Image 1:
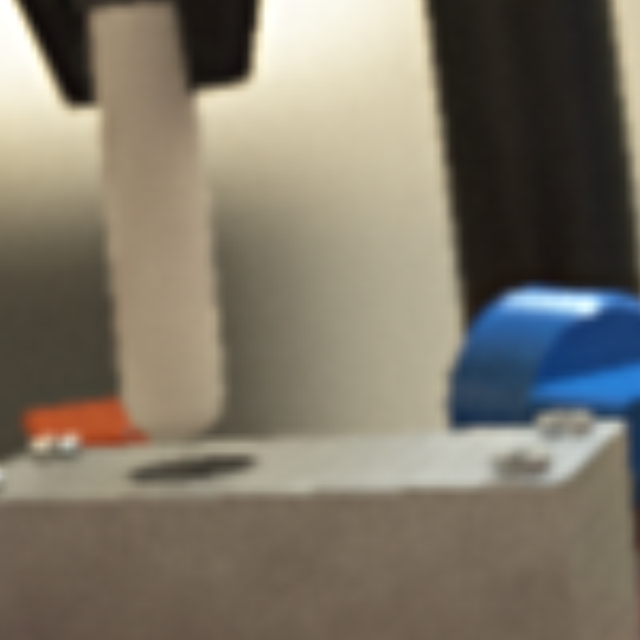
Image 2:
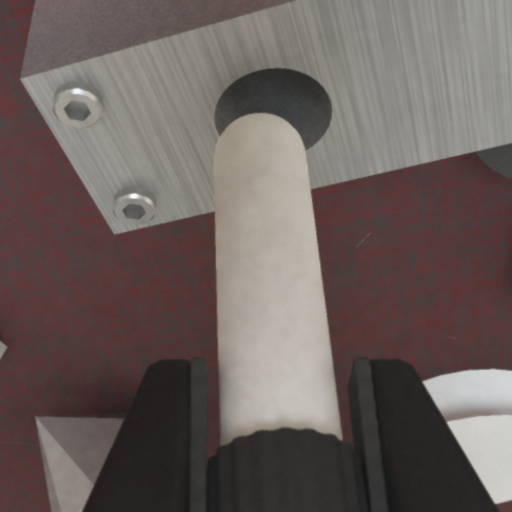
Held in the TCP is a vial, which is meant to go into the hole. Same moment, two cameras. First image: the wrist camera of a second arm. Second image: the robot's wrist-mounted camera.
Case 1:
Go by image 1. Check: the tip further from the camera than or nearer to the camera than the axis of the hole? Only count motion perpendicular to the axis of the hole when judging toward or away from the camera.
Further
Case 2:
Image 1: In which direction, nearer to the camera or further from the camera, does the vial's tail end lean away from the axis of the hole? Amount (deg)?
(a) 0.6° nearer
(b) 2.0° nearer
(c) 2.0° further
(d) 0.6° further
c
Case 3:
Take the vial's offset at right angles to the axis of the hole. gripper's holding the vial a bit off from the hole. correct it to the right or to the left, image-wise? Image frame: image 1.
to the right
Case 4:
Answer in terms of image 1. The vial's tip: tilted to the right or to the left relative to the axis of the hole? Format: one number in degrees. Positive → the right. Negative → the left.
-2.2
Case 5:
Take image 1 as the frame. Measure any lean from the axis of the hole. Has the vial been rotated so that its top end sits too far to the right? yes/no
yes
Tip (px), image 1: (176, 442)
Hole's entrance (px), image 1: (193, 468)
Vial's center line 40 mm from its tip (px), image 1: (146, 90)
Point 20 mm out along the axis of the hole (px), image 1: (171, 293)
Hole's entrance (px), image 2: (273, 116)
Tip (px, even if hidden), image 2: (257, 131)
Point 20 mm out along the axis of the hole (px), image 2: (282, 229)
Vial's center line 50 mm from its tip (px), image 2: (283, 476)
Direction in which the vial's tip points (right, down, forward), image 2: [-0.01, -0.76, 0.65]
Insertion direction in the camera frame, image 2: [0.00, -0.79, 0.61]
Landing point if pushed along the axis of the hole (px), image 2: (256, 115)
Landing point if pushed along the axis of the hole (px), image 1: (179, 467)
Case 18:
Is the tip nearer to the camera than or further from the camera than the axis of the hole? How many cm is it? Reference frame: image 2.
Nearer, 0.03 cm
